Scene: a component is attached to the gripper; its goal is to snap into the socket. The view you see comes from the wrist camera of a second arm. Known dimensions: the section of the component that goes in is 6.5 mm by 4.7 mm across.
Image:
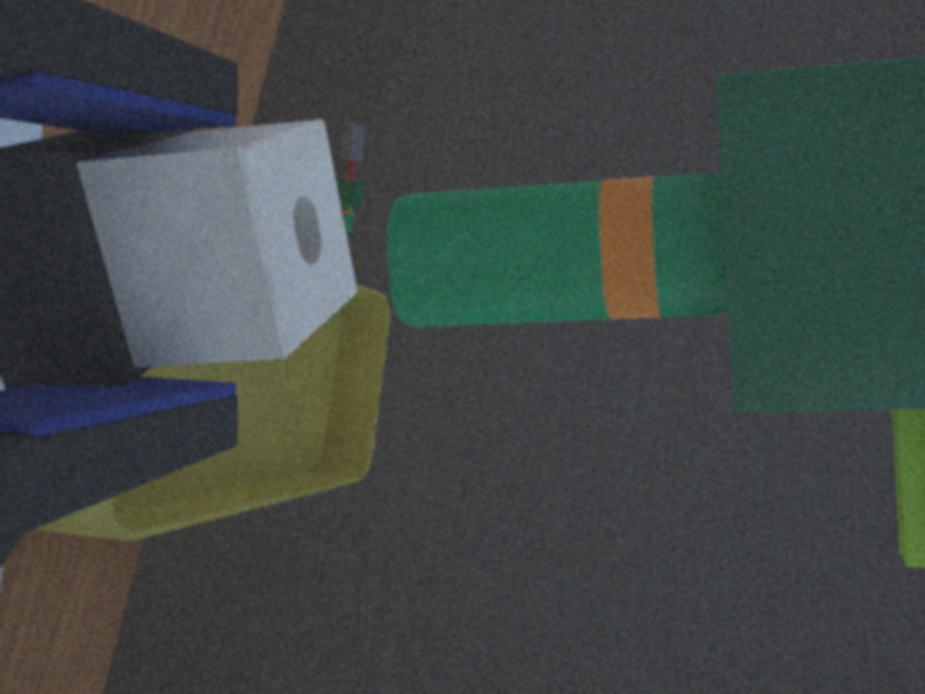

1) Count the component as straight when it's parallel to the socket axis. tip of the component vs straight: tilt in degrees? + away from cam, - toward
+3°
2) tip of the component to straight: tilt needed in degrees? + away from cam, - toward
-3°
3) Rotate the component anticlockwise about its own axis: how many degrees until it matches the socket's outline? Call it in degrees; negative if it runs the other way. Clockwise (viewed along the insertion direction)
+16
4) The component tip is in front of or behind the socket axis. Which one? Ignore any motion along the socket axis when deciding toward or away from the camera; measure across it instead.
In front
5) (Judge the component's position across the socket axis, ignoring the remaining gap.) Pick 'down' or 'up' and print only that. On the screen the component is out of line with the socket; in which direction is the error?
down
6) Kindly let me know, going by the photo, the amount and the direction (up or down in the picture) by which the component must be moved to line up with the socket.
Up, 3 mm
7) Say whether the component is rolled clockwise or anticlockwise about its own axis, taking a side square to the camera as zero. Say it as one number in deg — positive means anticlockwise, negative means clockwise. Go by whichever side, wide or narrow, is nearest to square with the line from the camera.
0
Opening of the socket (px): (307, 230)
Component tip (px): (406, 261)
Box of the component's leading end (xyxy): [385, 195, 425, 326]
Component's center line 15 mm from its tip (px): (713, 243)
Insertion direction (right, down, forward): [-0.99, 0.07, 0.13]
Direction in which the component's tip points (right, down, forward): [-0.98, 0.05, 0.17]
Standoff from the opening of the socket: 26 mm
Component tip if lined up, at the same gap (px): (550, 211)
